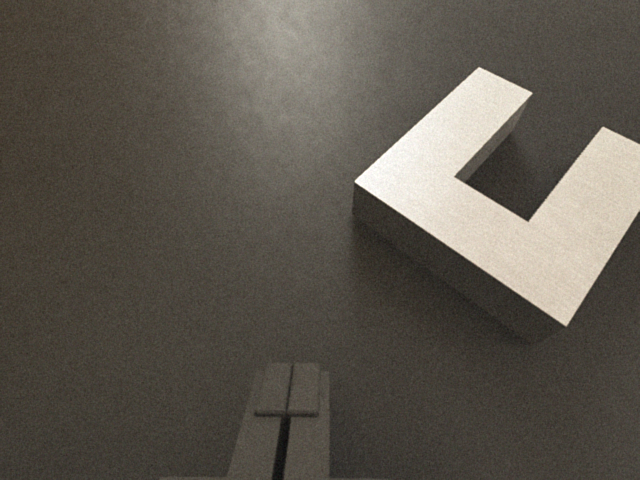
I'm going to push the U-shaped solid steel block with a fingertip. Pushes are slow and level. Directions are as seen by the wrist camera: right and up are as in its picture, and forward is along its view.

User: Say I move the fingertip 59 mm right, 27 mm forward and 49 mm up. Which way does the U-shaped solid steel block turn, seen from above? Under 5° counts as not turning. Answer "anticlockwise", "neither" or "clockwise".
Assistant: neither

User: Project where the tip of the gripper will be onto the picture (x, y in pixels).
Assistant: (468, 216)

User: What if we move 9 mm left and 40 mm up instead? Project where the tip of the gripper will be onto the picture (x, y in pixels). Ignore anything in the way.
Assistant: (260, 246)
